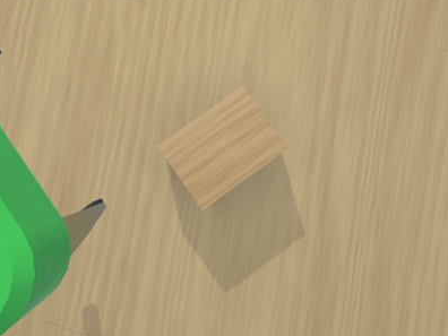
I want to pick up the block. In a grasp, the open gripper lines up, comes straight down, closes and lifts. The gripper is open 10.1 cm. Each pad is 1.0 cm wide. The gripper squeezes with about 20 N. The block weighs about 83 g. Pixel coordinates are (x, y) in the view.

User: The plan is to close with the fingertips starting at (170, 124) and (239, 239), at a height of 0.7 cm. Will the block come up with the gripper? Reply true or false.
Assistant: true
